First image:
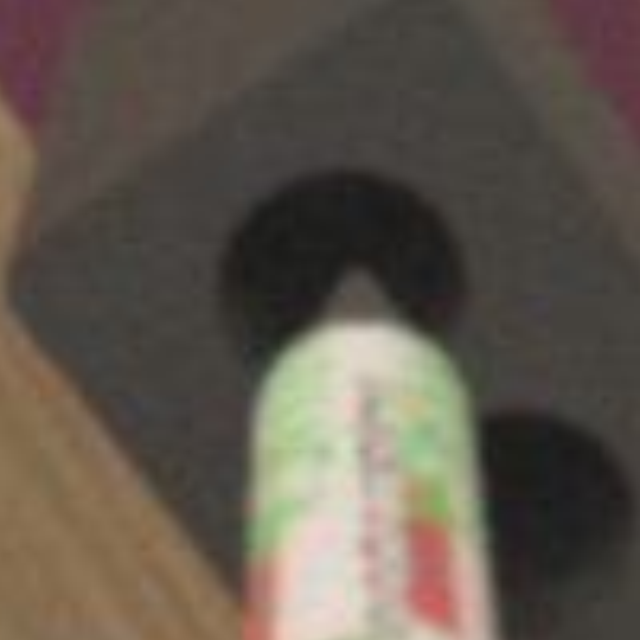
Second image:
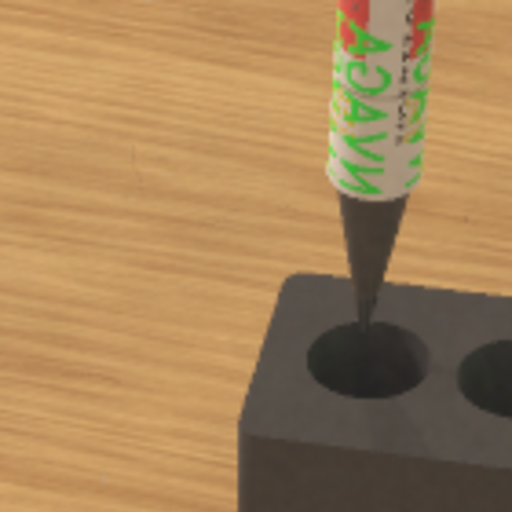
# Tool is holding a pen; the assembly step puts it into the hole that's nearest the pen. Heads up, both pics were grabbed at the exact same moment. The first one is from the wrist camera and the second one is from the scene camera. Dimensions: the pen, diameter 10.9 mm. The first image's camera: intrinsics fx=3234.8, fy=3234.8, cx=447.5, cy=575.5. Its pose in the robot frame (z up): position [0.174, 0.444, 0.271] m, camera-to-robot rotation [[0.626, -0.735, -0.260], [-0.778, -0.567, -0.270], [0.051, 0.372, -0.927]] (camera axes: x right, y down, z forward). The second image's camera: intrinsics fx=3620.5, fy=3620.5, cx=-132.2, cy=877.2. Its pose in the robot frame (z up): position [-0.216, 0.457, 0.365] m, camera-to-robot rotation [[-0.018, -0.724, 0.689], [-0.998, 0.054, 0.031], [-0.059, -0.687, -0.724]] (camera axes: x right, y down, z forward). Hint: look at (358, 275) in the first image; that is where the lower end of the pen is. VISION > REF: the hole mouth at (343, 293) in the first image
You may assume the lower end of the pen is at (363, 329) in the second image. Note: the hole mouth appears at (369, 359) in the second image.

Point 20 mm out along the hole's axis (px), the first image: (350, 401)
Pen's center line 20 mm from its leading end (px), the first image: (362, 397)
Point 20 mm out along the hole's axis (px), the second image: (375, 225)
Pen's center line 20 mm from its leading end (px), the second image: (372, 198)
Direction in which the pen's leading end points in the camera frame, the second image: [0.05, 0.66, 0.75]
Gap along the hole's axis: 3 mm
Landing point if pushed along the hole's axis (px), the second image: (362, 349)
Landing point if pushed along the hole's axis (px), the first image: (356, 261)
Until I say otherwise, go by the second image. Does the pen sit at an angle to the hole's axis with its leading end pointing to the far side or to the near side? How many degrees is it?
2 deg to the far side
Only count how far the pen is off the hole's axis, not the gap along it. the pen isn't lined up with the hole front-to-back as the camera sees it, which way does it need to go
forward, toward the camera
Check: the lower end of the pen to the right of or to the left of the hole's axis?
Left
